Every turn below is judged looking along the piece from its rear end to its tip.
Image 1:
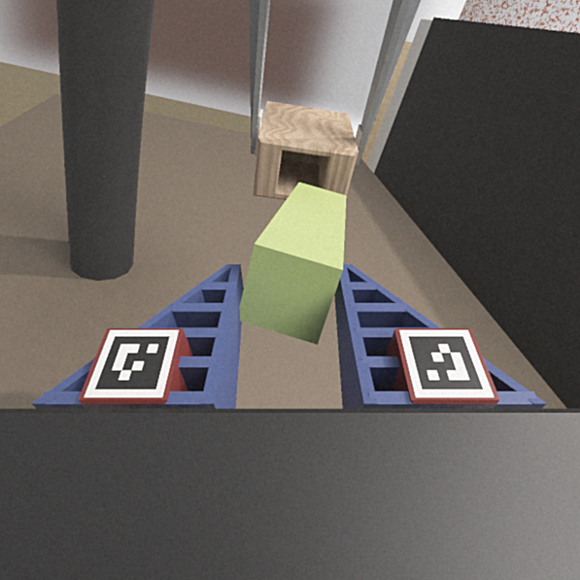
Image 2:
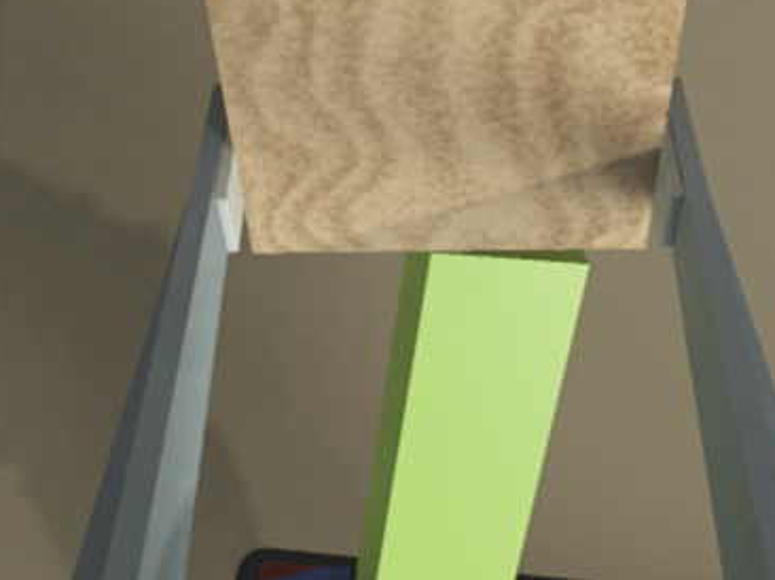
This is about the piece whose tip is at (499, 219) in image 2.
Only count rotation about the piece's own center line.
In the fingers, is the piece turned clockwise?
yes
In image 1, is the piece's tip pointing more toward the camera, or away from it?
away
